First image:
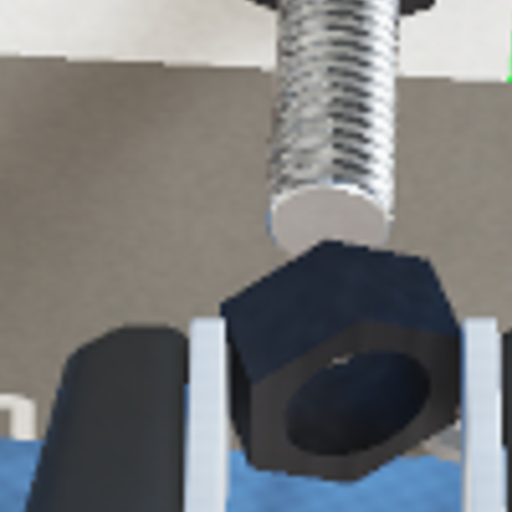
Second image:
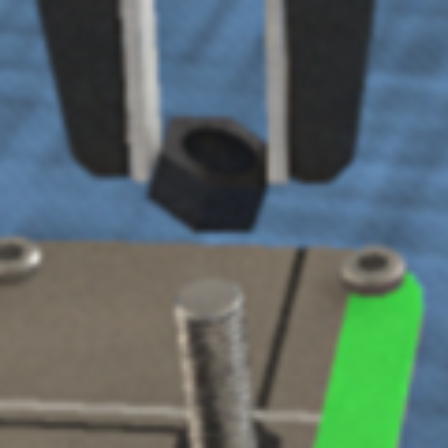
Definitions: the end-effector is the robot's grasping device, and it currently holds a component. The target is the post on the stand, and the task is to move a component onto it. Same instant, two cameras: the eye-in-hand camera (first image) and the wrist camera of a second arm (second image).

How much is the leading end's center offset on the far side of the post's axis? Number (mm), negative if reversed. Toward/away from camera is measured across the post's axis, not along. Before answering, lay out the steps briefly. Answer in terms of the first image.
The first image: leading end at (321,319), post at (328,226)
The second image: leading end at (204,199), post at (208,297)
Let g be the gap along the axis, d the offset away from the first image's camera, and s the offset to the right in the first image
s ≈ -0.1 mm
In the first image it looks 4.1 mm out along the axis: 0.75 g + 0.66 d = 4.1
In the second image it looks 8.2 mm out along the axis: 0.81 g - 0.56 d - 0.13 s = 8.2
Solving: g = 8.1 mm, d = -3.0 mm
Answer: -3.0
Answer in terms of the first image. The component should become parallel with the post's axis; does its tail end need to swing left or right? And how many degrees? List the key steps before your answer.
Leading end at (321,319)
10 mm back along its center line: (392,489)
If it were straight, that would be at (312,501)
The difference has a component of 79.5 px right
At about 23.59 px/mm, that's 79.5 / 23.59 = 3.4 mm
Its tail end leans asin(3.4 / 10) = 20° that way, so its leading end points left
Answer: Left, 20°
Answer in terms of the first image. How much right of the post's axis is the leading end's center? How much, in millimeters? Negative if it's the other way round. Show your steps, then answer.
Leading end at (321,319), post at (328,226)
Gap along the axis ≈ 8.0 mm
Pushed straight on, it lands at (327,183)
Its miss has a component of 2.9 px left
Scale that way ≈ 21.8 px/mm
Offset = 2.9 / 21.8 = 0.1 mm
Answer: -0.1
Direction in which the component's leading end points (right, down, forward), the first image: [-0.31, -0.70, 0.65]
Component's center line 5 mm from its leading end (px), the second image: (219,151)
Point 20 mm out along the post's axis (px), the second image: (186,96)
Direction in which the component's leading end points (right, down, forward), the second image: [-0.23, 0.71, 0.66]
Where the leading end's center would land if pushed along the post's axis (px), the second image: (212,277)
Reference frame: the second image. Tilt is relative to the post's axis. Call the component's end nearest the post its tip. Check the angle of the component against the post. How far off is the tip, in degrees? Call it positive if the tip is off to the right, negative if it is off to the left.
-20°
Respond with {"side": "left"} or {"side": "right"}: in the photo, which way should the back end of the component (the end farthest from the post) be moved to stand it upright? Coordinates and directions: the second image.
{"side": "left"}
